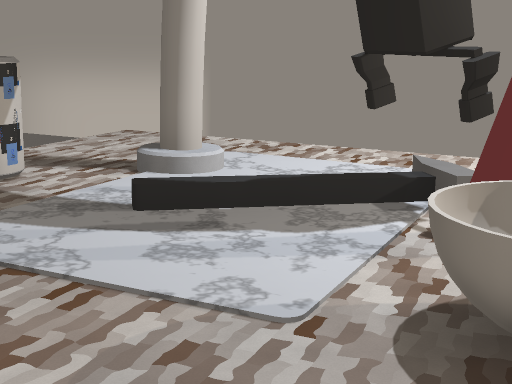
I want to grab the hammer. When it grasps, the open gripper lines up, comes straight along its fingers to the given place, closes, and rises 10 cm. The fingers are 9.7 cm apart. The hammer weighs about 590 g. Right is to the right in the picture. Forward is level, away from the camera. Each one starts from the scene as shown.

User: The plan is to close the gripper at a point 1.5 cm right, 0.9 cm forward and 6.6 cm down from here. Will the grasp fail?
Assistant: No

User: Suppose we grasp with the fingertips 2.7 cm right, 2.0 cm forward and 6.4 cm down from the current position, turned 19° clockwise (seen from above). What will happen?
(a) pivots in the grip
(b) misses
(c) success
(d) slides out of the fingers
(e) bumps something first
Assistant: e

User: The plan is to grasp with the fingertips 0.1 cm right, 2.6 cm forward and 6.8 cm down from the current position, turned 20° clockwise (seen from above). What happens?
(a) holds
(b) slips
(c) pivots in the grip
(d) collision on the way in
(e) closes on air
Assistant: a

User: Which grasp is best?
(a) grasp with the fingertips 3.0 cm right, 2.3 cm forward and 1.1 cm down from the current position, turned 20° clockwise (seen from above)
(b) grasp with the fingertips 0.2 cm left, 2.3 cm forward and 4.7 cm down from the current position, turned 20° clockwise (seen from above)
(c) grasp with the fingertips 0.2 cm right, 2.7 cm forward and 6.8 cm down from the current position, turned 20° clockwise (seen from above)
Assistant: (c)

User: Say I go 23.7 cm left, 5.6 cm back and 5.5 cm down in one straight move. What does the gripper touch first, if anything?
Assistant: Nothing

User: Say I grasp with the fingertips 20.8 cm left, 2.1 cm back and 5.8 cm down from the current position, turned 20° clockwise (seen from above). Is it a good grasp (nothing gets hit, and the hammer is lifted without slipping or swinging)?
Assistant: No.

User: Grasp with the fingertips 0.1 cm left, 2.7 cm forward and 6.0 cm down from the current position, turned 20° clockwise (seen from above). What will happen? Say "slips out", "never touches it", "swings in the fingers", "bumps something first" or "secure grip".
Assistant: secure grip
